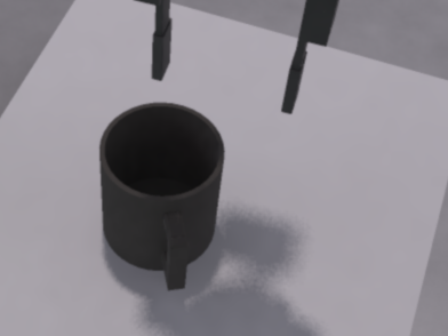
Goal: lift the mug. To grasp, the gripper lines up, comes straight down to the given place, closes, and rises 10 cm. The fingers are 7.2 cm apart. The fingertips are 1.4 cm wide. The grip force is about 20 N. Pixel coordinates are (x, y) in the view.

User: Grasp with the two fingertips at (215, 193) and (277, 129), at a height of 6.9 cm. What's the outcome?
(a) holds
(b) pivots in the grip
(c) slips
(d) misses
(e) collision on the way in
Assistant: e
